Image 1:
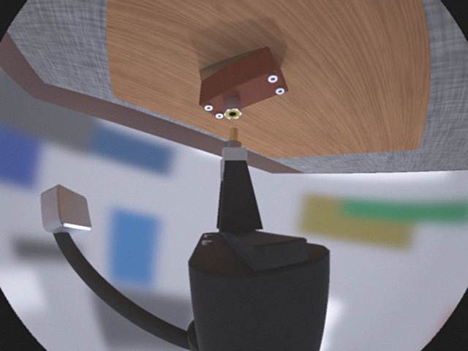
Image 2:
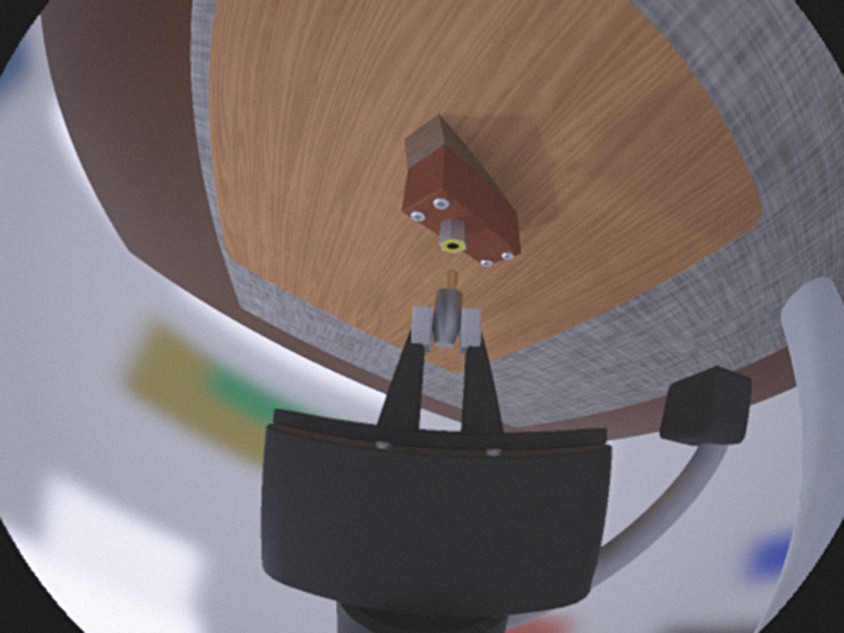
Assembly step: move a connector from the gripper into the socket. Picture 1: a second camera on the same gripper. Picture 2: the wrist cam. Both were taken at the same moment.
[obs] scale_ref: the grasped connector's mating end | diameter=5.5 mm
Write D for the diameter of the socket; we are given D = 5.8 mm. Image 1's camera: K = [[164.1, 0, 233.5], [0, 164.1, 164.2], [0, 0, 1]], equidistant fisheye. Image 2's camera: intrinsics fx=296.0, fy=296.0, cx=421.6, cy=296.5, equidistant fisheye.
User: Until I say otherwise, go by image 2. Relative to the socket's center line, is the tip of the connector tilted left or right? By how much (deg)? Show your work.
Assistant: Tip at (451, 271)
30 mm back along its center line: (444, 338)
If it were straight, that would be at (448, 341)
The difference has a component of 4.1 px left
At about 2.6 px/mm, that's 4.1 / 2.6 = 1.6 mm
Its rear end leans asin(1.6 / 30) = 3° that way, so its tip points right
=> Right, 3°

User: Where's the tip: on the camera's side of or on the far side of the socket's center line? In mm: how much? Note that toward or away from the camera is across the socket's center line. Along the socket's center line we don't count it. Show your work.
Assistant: Image 2: tip at (451, 271), socket at (452, 246)
Image 1: tip at (234, 128), socket at (232, 114)
Let g be the gap along the axis, d the offset away from image 2's camera, and s the offset to the right in image 2
s ≈ 0.0 mm
In image 2 it looks 10.9 mm out along the axis: 0.85 g + 0.53 d = 10.9
In image 1 it looks 0.5 mm across the axis (right is positive): 0.99 d + 0.16 s = 0.5
Solving: g = 12.5 mm, d = 0.5 mm
=> Far side, 0.5 mm

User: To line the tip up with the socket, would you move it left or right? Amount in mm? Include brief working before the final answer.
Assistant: Tip at (451, 271), socket at (452, 246)
Gap along the axis ≈ 12.6 mm
Pushed straight in, it lands at (452, 246)
Its miss has a component of 0.1 px left
Scale that way ≈ 2.25 px/mm
Offset = 0.1 / 2.25 = 0.0 mm
=> 0.0 mm

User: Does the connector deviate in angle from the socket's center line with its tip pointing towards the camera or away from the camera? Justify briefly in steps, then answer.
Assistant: If it were straight, the connector would be seen about 63° from end-on
It's seen about 57° from end-on
Its rear end leans 63 - 57 = 6° towards the camera, so its tip points away from the camera
=> Away
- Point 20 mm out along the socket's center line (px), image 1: (233, 138)
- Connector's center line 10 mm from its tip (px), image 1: (233, 142)
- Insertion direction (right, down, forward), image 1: [-0.05, -0.94, 0.33]
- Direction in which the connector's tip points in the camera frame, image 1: [0.06, -0.96, 0.29]
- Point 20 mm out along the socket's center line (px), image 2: (451, 287)
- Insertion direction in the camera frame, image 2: [0.08, -0.92, 0.37]
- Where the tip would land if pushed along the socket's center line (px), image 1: (233, 114)

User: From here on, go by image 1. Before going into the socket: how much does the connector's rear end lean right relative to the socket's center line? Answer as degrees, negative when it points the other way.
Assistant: -6

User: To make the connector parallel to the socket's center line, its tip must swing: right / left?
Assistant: Left
